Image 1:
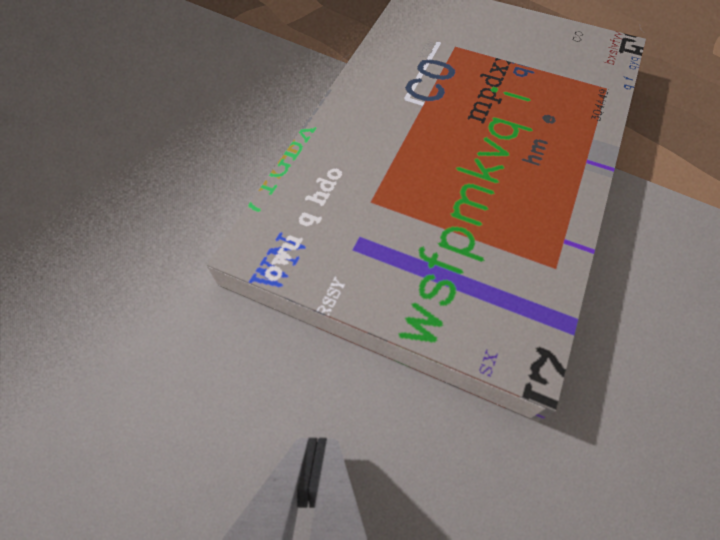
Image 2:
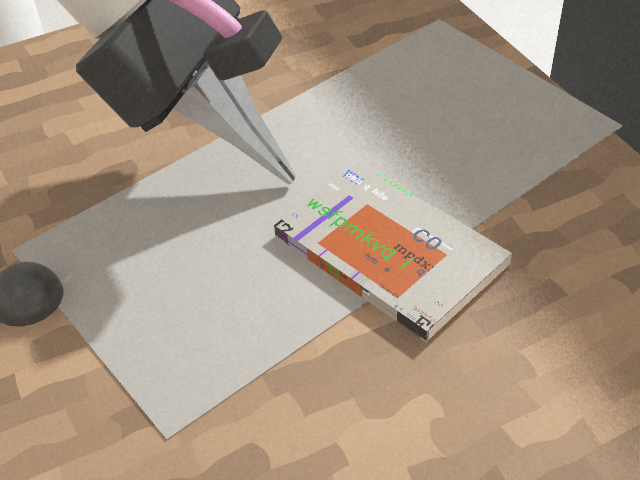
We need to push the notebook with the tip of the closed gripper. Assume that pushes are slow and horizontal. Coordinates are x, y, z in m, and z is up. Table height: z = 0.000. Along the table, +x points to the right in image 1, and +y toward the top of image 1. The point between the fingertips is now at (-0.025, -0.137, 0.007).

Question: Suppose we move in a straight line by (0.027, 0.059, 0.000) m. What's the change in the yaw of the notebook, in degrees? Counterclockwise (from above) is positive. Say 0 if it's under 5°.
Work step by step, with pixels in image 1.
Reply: The push goes from (318, 445) to (419, 231).
In image 1, it goes mostly up.
The center of mass is at (456, 148).
The push's line passes through the center of mass.
Pushing up, through the center of mass, slides it with almost no turn.
Answer: 0
